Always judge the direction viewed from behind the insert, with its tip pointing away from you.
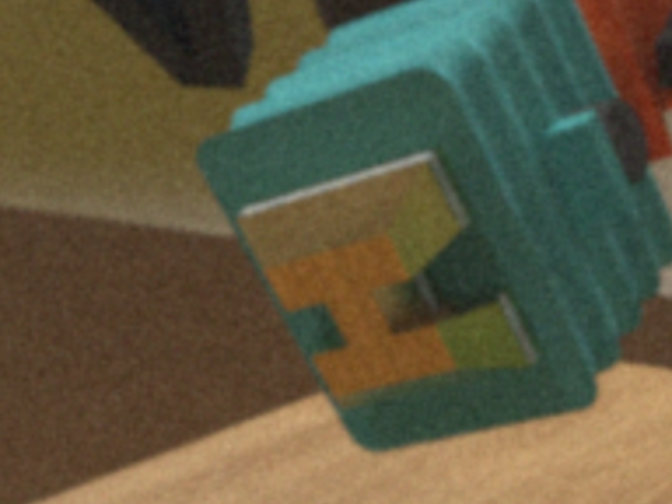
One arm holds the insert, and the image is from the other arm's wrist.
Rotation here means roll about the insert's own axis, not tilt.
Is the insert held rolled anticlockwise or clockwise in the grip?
clockwise
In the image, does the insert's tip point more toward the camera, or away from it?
toward
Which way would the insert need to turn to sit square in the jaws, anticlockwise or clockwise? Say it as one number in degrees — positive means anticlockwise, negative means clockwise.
19
